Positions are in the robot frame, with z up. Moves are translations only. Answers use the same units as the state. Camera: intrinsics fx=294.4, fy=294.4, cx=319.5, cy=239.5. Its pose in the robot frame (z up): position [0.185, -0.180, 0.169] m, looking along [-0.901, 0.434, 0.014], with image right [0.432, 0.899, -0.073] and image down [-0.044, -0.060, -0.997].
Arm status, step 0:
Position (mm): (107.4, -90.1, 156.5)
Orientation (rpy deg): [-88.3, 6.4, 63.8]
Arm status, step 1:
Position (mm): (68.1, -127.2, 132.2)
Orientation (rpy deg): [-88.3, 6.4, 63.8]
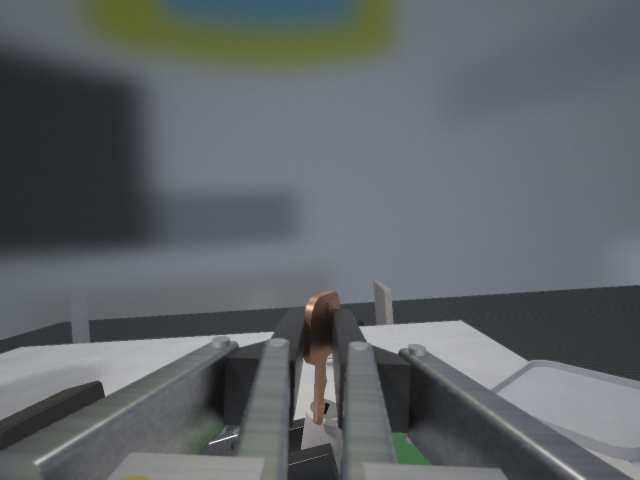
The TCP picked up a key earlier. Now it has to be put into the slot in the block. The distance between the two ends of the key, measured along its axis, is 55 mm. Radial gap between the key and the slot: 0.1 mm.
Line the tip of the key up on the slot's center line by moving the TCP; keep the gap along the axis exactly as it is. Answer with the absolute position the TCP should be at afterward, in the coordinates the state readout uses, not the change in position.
(59.3, -119.8, 132.2)

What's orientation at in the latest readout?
[-88.3, 6.4, 63.8]
